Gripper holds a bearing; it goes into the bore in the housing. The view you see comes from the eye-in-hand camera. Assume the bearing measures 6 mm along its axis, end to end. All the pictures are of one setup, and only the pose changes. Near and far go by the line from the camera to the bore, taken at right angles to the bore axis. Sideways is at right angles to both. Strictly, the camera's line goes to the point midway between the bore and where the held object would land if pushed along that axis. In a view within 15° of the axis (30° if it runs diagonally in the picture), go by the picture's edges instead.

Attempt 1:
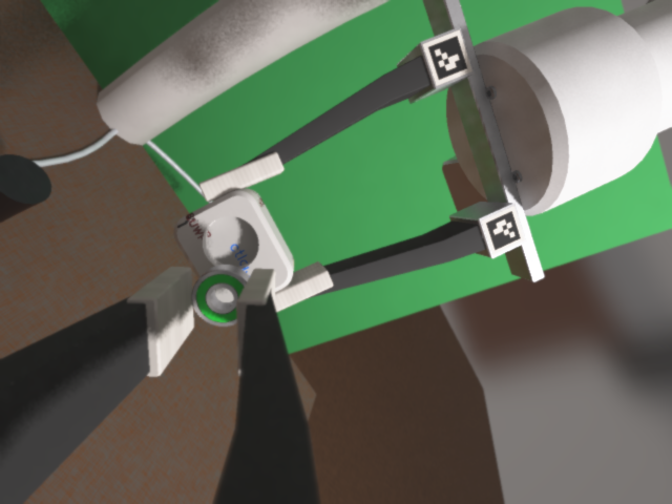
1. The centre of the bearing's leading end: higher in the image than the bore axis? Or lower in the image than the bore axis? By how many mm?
Lower, 14 mm
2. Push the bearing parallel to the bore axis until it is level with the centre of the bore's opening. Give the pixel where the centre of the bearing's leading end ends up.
[232, 282]
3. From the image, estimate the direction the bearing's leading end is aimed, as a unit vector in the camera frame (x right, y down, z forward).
[-0.05, -0.21, 0.98]

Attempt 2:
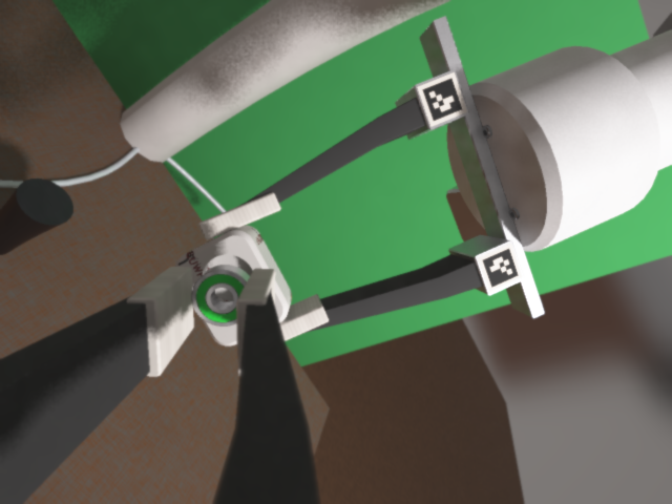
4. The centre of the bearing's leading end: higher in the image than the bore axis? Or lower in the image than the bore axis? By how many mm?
0 mm
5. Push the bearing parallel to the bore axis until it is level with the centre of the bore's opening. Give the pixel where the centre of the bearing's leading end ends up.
[235, 281]
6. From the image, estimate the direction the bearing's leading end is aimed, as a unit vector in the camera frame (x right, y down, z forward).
[-0.05, -0.21, 0.98]

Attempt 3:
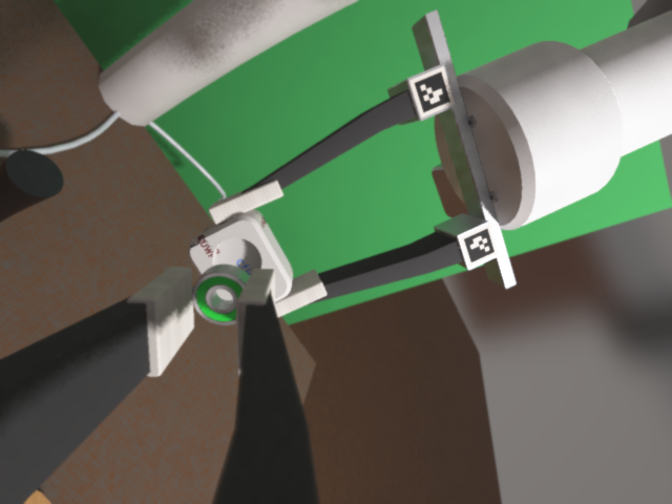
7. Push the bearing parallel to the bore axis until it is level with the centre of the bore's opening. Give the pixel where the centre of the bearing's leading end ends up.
[241, 262]
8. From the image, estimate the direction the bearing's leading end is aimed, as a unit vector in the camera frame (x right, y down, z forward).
[0.02, -0.34, 0.94]

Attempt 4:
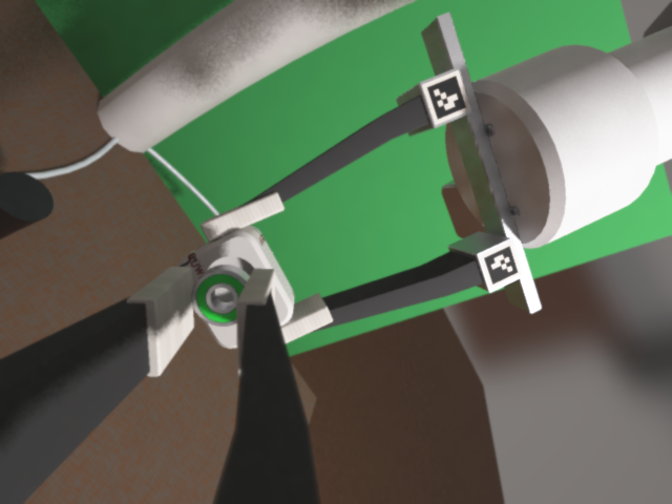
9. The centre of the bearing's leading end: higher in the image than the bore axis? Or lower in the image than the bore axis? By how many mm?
0 mm
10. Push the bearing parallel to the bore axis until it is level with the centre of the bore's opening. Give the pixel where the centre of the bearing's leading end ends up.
[232, 283]
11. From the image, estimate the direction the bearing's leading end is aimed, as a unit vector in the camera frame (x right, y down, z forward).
[-0.05, -0.21, 0.98]

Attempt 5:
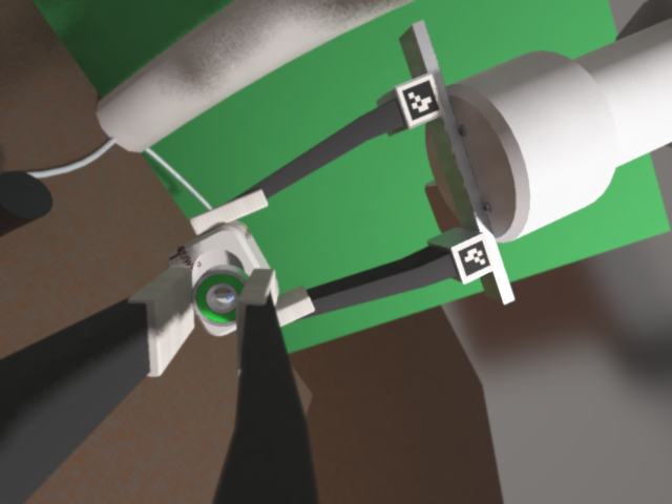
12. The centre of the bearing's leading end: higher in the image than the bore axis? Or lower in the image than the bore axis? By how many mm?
Lower, 1 mm
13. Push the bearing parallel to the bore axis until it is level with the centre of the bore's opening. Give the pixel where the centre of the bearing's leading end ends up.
[236, 275]
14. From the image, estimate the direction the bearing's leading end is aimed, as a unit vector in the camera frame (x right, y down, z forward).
[-0.10, -0.19, 0.98]
